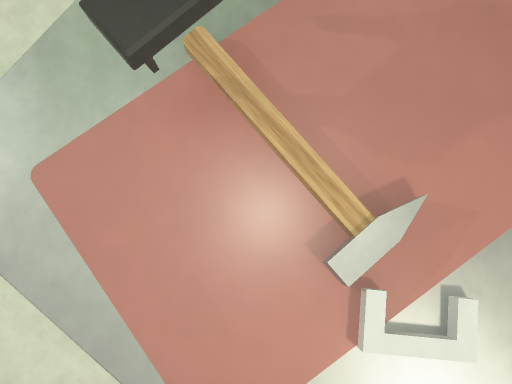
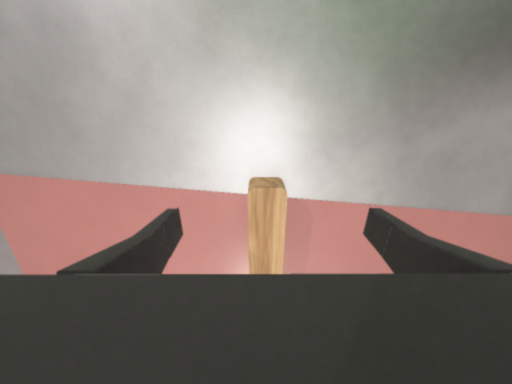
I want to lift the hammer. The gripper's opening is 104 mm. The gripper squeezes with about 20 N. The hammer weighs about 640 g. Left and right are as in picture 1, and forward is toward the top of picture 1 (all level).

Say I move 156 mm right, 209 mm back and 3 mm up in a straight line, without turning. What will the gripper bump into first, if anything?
Nothing
